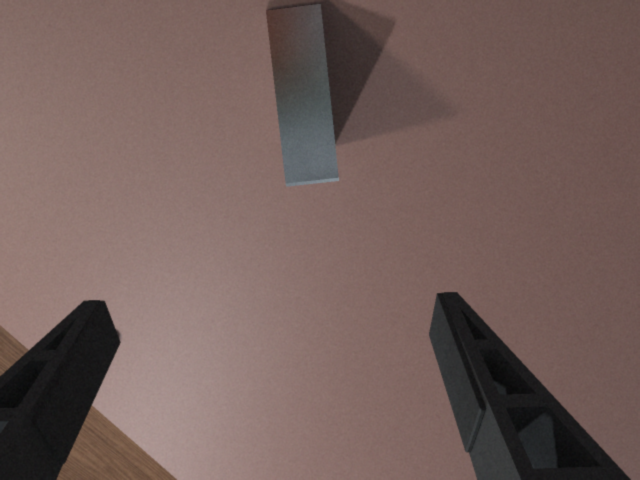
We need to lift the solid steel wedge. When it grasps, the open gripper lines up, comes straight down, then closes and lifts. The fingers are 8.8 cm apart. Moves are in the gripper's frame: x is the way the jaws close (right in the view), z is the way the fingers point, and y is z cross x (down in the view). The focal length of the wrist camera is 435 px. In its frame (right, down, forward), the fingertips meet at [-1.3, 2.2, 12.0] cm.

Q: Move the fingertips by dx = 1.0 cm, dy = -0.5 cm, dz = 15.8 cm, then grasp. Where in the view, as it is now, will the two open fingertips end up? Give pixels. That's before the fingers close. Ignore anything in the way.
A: [230, 114] and [385, 112]

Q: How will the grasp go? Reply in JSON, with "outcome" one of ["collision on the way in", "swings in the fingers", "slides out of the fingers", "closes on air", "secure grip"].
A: {"outcome": "secure grip"}
